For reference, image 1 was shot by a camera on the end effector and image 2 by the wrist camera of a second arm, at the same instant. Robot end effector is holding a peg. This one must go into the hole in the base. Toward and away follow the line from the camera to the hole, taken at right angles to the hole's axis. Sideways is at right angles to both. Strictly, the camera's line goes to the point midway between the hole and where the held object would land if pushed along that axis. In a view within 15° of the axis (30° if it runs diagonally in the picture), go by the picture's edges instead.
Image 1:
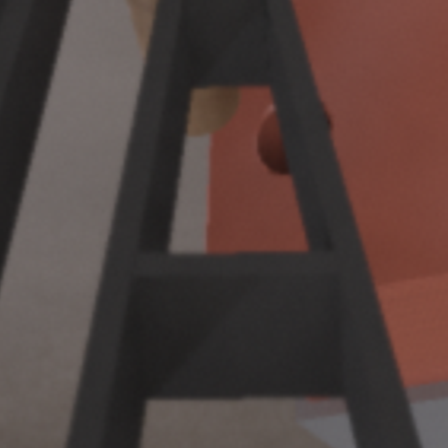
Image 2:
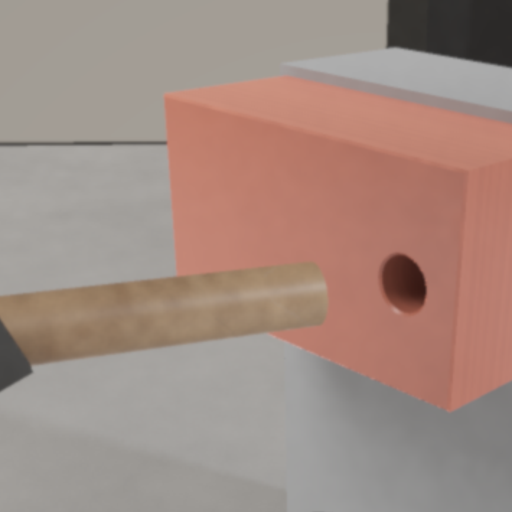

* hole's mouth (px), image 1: [292, 134]
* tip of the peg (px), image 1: [198, 96]
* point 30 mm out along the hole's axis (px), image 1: [163, 7]
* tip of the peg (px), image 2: [314, 293]
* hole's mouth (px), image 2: [402, 284]
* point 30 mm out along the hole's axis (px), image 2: [247, 342]
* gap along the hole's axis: 19.5 mm
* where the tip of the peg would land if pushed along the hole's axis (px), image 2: [410, 260]
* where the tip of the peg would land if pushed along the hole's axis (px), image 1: [279, 172]

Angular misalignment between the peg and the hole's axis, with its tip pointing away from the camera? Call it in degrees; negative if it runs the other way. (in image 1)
15

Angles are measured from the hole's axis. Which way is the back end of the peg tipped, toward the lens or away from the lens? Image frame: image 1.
Toward the lens

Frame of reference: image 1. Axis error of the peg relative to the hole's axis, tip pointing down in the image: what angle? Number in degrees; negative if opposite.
14

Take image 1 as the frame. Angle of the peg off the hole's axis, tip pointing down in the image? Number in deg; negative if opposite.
14

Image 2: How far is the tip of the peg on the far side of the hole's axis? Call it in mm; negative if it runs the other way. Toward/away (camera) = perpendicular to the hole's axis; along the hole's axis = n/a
-3.2

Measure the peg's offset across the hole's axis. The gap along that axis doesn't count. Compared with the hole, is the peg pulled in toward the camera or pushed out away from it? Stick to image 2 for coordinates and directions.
Pulled in
